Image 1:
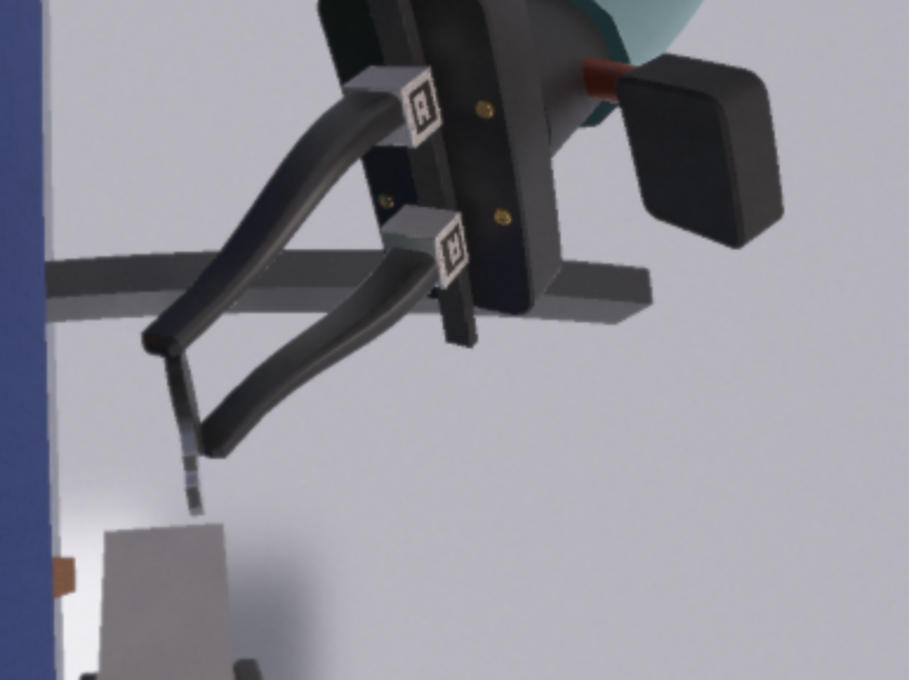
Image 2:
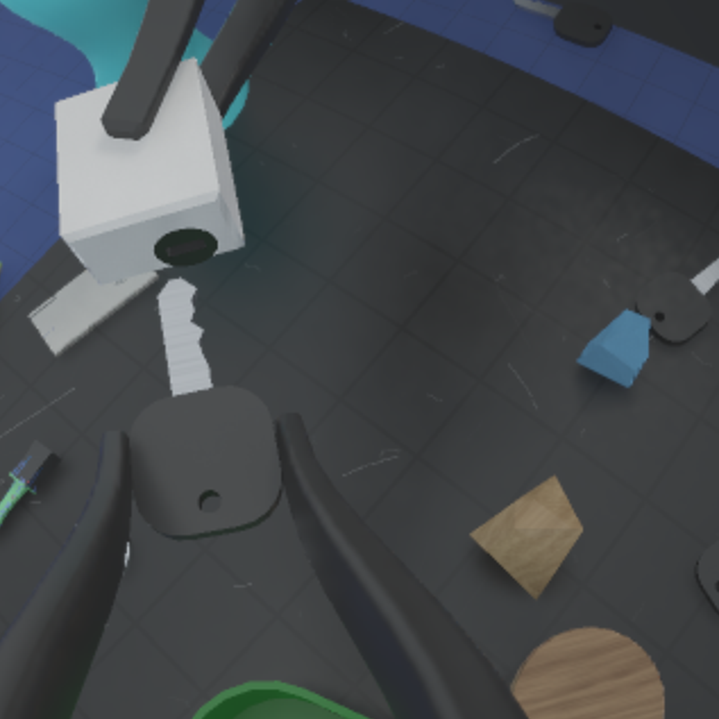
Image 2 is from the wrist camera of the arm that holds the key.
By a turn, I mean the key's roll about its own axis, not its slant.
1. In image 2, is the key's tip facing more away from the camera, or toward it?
away

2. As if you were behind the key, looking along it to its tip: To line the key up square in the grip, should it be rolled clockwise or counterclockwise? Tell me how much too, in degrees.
7° clockwise

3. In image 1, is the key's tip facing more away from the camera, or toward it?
toward
